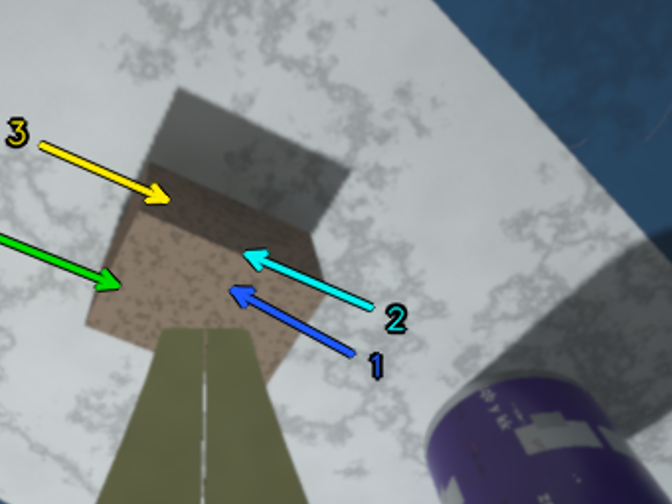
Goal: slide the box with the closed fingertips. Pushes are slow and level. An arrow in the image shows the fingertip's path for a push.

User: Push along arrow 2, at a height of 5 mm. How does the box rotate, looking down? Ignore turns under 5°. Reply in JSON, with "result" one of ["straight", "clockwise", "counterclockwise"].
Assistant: {"result": "counterclockwise"}
